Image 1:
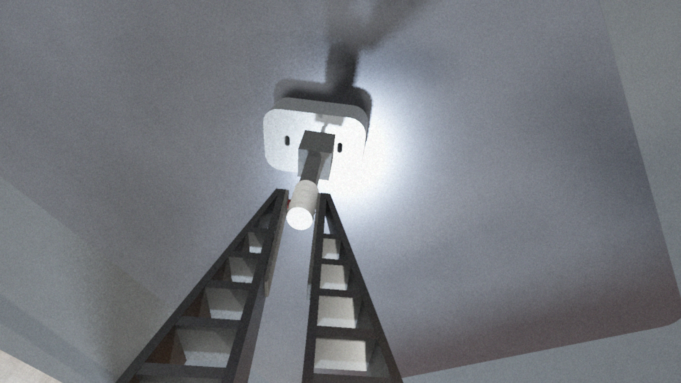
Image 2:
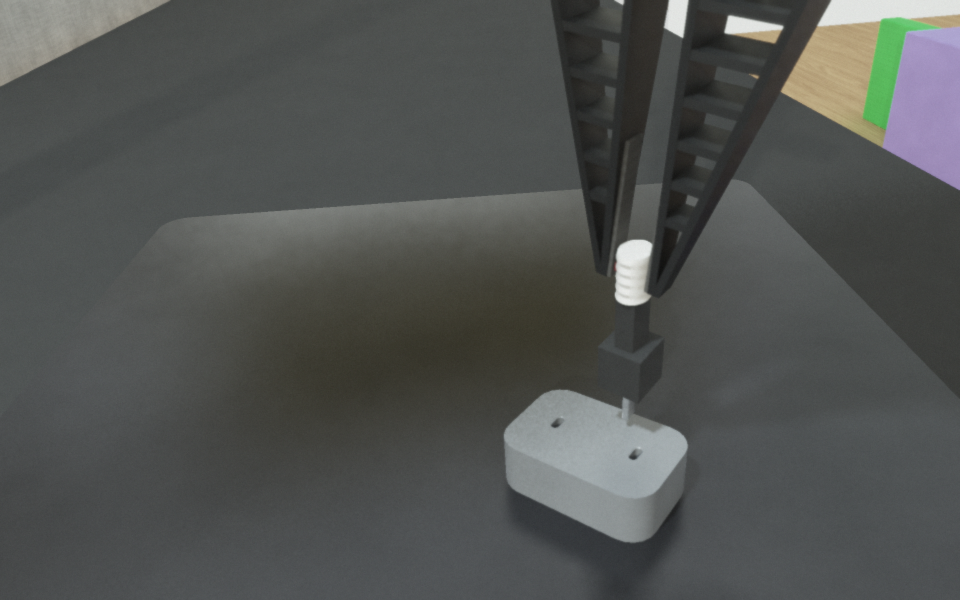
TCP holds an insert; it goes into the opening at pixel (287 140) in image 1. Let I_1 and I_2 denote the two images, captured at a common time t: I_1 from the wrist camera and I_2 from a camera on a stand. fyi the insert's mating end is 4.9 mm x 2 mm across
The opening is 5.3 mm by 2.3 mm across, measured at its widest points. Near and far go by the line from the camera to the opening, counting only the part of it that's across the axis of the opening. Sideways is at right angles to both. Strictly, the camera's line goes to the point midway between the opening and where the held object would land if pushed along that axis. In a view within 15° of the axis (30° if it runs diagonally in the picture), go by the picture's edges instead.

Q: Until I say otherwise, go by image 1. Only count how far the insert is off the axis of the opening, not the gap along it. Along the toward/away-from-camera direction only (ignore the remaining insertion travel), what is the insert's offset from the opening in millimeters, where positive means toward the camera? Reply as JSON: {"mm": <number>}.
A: {"mm": 16}
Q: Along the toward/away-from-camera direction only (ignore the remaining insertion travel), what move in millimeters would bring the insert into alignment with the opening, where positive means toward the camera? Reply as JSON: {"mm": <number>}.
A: {"mm": -16}
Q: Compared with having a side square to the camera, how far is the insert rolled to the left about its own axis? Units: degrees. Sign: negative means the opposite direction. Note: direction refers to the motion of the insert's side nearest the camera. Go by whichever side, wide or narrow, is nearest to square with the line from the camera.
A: +9
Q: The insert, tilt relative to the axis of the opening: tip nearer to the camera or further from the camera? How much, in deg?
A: 4° nearer
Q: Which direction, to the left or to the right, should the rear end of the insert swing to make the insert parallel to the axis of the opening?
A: Left
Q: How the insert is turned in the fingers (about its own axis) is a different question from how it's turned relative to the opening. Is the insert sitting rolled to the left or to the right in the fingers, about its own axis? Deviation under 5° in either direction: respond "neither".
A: neither
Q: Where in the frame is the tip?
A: [323, 130]
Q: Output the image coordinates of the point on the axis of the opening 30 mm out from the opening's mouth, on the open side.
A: [266, 173]
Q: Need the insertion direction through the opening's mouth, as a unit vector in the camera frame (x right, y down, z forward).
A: [0.14, -0.55, 0.82]
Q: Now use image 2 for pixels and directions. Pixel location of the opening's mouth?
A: [557, 422]
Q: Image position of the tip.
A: [628, 415]
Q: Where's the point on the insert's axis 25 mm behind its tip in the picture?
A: [631, 348]
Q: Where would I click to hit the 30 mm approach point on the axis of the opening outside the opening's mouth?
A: [556, 336]
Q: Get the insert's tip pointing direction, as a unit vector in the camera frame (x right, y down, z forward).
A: [0.08, 0.81, 0.58]
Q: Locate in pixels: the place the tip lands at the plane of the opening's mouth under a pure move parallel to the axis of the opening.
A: [627, 425]
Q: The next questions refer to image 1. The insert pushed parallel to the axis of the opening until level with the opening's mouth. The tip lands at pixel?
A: [325, 126]
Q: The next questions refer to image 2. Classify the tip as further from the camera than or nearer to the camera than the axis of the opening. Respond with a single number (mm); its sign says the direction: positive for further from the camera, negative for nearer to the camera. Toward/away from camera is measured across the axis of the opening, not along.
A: 0
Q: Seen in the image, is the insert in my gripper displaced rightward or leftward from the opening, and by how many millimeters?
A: Rightward, 20 mm
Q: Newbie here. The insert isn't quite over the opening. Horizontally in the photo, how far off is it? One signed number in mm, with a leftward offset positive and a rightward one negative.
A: -20 mm
